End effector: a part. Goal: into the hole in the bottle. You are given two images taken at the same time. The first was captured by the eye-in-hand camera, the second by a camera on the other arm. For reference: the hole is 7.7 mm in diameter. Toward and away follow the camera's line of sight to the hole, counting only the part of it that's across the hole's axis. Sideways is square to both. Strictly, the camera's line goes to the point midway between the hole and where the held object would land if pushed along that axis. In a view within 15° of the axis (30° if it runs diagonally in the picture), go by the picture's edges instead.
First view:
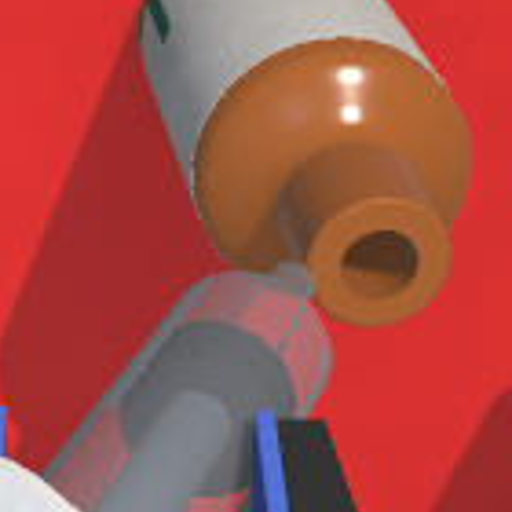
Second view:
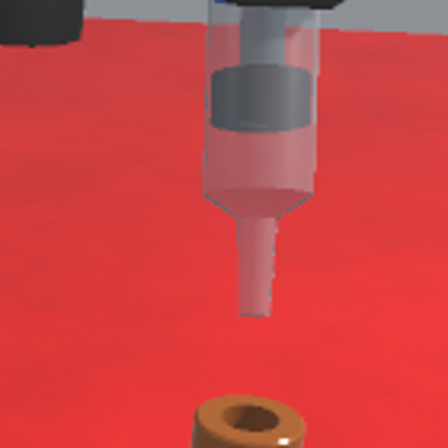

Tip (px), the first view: (292, 282)
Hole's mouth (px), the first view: (379, 265)
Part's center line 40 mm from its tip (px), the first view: (162, 476)
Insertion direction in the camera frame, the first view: [-0.04, -0.47, 0.88]
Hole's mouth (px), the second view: (250, 418)
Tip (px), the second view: (254, 316)
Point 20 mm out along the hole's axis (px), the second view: (269, 269)
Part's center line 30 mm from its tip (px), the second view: (261, 82)
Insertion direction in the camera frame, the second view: [-0.05, 0.85, 0.52]
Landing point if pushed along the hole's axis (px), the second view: (246, 381)
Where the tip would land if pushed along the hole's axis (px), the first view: (272, 237)
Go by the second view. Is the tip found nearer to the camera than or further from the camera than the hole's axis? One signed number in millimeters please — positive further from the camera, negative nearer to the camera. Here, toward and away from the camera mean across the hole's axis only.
11
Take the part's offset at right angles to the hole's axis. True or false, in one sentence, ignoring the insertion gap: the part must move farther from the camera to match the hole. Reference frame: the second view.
False, it must not move farther from the camera.
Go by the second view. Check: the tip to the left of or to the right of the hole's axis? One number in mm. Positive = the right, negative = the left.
-1
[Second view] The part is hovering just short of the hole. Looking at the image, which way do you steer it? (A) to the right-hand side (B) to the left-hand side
A
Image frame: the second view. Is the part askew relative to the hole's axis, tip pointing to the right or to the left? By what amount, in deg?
Right, 6 degrees
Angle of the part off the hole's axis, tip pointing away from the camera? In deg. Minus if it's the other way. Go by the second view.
-26
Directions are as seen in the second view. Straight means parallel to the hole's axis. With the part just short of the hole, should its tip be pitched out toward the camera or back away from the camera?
Back away from the camera
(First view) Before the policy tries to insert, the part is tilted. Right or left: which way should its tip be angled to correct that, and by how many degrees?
Left, 21 degrees
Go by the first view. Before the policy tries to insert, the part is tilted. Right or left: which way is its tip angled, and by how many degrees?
Right, 21 degrees
